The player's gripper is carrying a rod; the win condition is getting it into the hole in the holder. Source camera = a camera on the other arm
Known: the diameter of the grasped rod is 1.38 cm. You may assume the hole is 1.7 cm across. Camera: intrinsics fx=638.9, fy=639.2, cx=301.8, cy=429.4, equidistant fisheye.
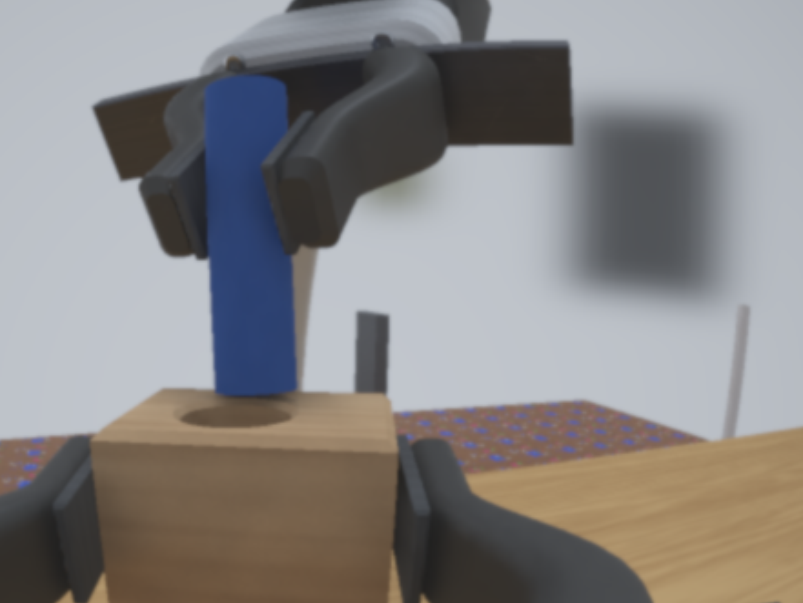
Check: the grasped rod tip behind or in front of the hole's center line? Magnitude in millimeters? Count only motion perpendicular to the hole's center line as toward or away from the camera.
11.3 mm behind
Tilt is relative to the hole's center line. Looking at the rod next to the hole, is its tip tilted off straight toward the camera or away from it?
Its tip is tilted off toward the camera.
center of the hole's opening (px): (235, 411)
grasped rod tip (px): (256, 390)
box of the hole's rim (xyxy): [179, 399, 292, 426]
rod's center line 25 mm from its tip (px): (249, 240)
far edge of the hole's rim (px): (236, 399)
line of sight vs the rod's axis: 84.1°
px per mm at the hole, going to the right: 6.7
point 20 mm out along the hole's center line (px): (234, 276)
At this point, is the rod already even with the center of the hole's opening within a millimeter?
yes
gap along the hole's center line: 0.9 mm
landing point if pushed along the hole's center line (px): (256, 395)
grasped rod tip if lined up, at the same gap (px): (235, 406)
